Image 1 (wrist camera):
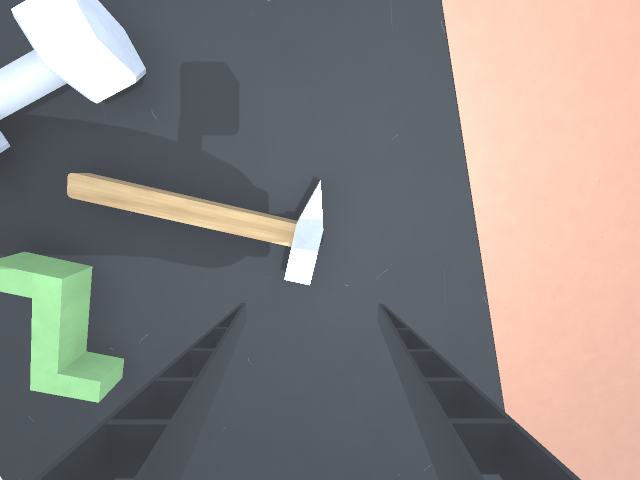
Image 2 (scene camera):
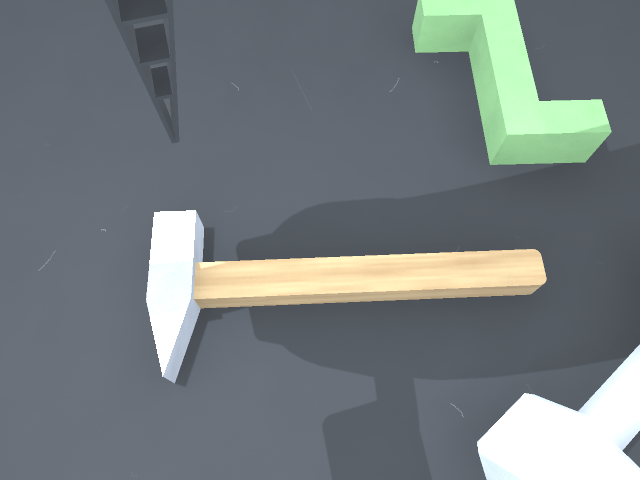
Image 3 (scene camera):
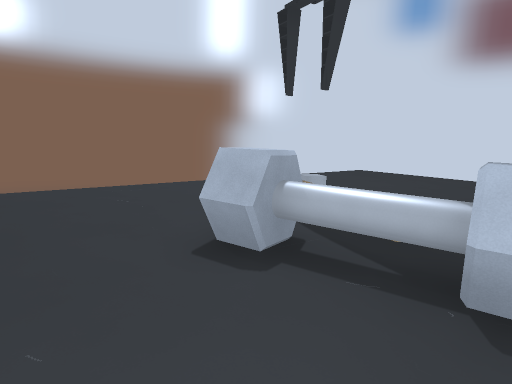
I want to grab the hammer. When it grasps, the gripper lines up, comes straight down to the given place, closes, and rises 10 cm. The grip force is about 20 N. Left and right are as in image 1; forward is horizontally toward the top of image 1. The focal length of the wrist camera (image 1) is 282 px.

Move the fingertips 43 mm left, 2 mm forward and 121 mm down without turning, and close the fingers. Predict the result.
A finger hits the hammer on the way in.

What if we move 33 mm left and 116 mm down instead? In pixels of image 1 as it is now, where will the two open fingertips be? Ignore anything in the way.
(240, 253) and (315, 253)

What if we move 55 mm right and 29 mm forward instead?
(349, 258) and (484, 259)
